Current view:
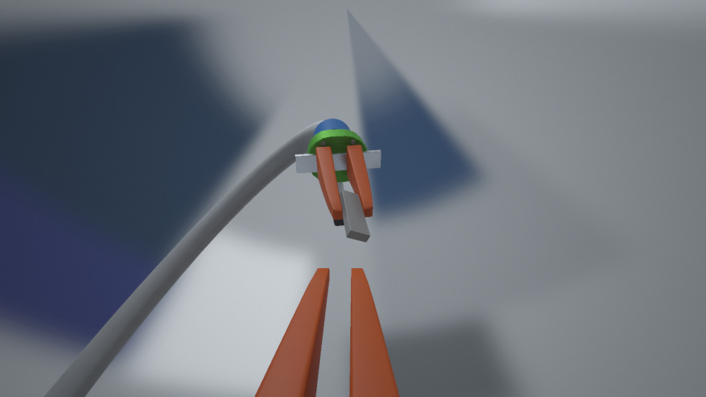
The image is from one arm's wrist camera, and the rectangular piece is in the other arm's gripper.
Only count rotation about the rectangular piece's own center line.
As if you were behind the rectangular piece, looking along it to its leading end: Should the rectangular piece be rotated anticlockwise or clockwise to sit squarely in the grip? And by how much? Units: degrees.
Clockwise, 25.4°
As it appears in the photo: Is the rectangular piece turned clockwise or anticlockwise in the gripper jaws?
Clockwise
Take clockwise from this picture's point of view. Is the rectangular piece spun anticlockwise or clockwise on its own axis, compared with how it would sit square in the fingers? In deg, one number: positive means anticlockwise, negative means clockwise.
-25.4
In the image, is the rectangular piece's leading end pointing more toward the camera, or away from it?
Toward
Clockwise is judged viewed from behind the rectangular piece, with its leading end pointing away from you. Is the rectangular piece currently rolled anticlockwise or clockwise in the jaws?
Anticlockwise
